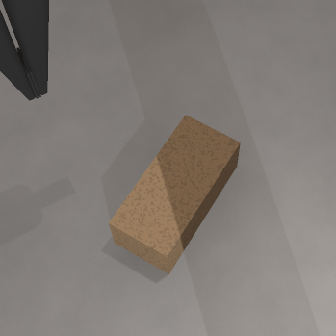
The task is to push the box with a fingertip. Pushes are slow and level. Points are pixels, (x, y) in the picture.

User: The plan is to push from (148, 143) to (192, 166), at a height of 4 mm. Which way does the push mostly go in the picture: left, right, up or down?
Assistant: right

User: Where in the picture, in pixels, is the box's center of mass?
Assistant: (177, 192)

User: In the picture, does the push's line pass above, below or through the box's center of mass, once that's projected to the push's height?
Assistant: Above it

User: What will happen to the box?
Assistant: It slides, and turns clockwise by about 25° (seen from above).
